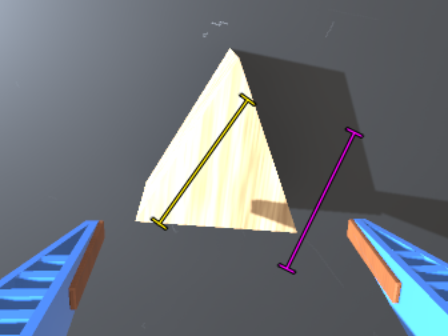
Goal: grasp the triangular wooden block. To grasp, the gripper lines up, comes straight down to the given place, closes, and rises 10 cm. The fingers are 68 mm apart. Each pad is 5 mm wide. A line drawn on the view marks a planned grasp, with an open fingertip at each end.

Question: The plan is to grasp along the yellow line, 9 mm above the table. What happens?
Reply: A finger hits the triangular wooden block on the way in.
